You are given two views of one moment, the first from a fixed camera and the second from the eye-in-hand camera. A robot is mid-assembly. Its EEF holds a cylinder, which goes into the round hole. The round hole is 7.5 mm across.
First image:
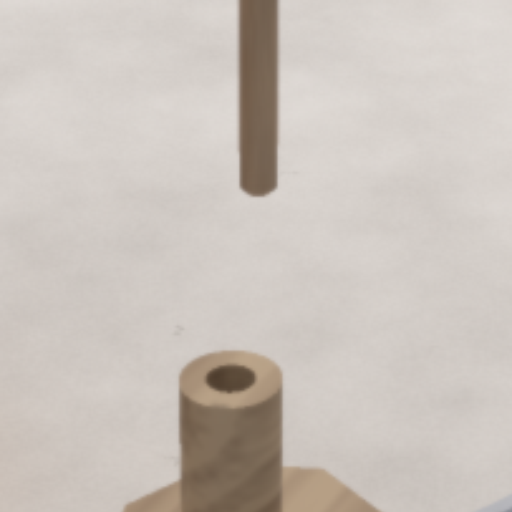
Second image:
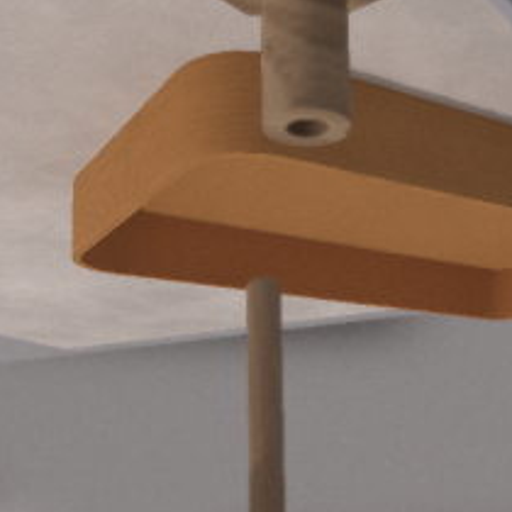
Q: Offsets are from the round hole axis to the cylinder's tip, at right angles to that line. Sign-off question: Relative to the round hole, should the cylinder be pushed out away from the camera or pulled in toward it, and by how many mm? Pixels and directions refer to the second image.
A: Out away from the camera, 4 mm
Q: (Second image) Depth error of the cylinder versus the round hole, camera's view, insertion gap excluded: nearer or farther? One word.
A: nearer
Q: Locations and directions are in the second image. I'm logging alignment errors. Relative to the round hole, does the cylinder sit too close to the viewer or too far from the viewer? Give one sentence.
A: It sits too close to the viewer.
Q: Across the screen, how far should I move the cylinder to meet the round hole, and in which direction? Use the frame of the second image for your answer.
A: 8 mm to the right
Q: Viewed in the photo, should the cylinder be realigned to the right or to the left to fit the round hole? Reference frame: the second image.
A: Right
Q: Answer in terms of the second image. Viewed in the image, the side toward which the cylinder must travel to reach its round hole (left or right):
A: Right
